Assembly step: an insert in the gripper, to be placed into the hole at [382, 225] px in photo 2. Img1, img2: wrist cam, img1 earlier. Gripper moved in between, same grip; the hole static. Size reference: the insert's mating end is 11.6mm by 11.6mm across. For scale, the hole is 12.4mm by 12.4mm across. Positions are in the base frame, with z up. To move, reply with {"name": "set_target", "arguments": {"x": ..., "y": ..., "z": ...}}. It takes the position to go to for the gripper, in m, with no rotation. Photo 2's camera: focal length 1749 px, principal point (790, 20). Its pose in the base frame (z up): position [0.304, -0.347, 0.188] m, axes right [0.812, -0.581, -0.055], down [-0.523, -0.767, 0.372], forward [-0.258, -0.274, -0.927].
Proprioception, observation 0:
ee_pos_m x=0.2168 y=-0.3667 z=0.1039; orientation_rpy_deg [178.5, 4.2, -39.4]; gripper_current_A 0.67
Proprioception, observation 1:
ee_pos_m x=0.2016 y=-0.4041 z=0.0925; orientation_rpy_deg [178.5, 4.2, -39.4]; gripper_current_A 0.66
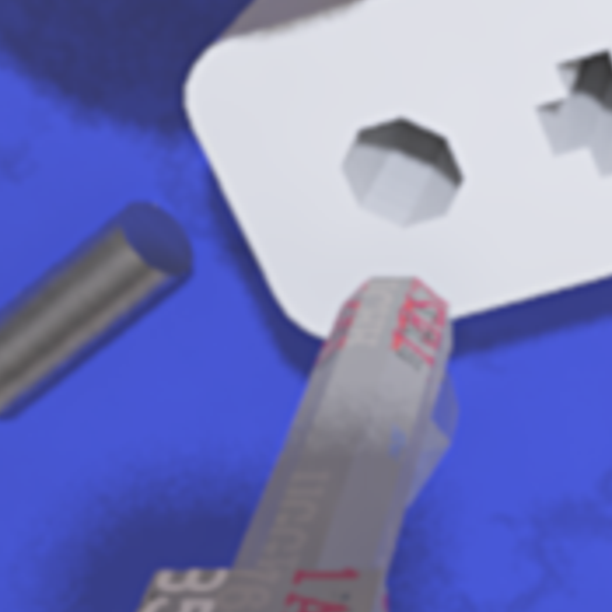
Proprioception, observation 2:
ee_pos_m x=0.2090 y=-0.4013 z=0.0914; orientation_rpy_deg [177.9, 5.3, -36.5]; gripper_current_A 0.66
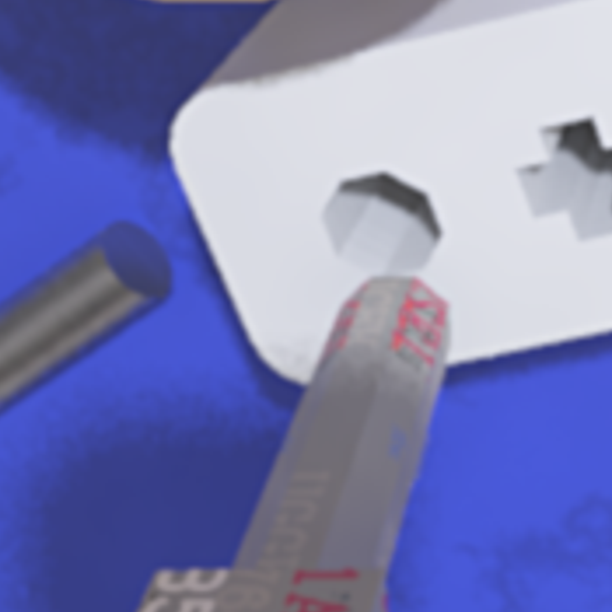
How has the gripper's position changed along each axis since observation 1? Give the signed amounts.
x=0.0074 y=0.0028 z=-0.0011
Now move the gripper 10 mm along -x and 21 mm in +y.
{"name": "set_target", "arguments": {"x": 0.1990, "y": -0.3803, "z": 0.0914}}
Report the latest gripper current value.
0.66 A
